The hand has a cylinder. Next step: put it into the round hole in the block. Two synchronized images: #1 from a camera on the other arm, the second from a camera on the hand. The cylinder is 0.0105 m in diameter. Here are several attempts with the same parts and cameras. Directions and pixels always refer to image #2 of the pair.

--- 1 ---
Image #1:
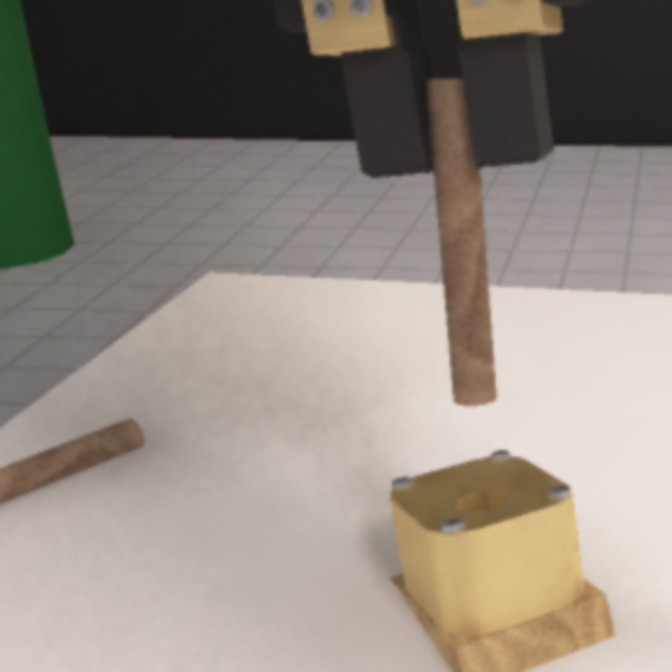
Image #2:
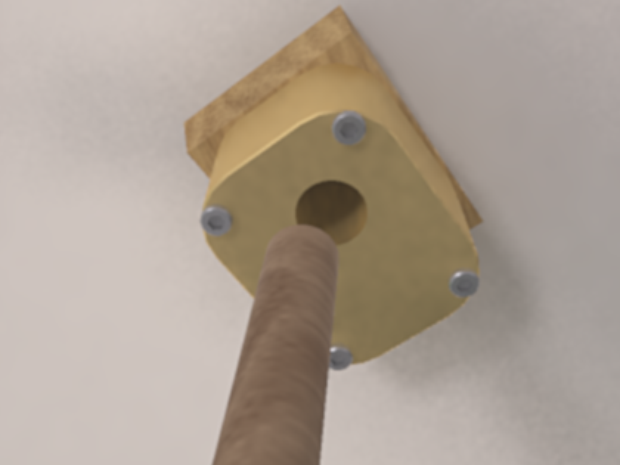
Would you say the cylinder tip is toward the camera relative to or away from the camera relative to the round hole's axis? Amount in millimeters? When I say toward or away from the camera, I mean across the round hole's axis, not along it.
7.3 mm toward

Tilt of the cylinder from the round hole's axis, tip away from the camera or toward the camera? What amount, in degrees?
0°

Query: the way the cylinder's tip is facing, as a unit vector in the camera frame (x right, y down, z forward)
[0.07, -0.52, 0.85]

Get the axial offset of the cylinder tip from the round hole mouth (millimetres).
29.3

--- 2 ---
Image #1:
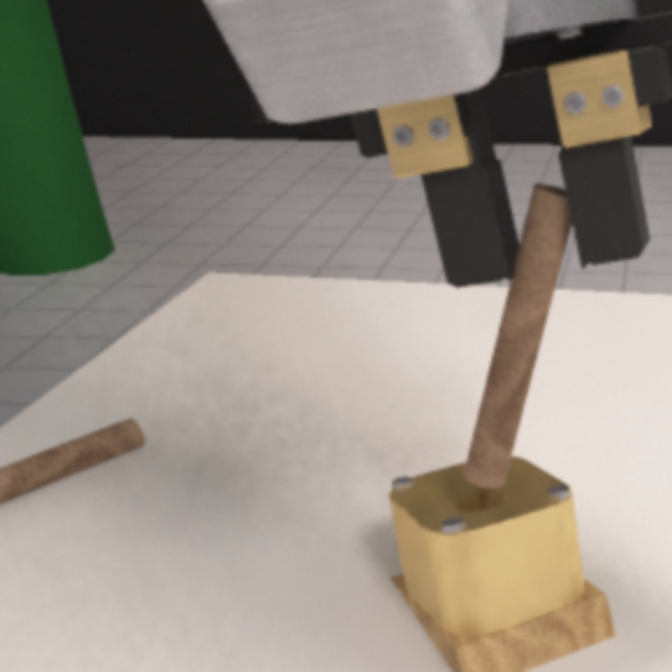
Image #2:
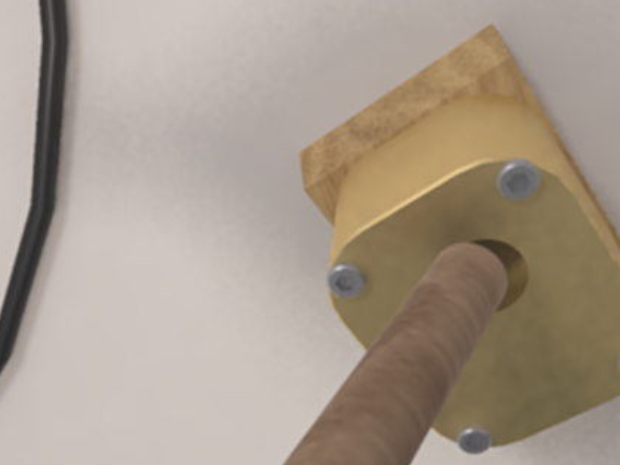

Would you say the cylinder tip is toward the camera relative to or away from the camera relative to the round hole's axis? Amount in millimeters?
5.3 mm toward

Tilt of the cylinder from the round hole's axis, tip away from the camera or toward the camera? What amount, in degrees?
6° away

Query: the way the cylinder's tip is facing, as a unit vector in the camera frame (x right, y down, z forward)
[0.44, -0.47, 0.77]

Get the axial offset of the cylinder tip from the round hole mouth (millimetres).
8.0
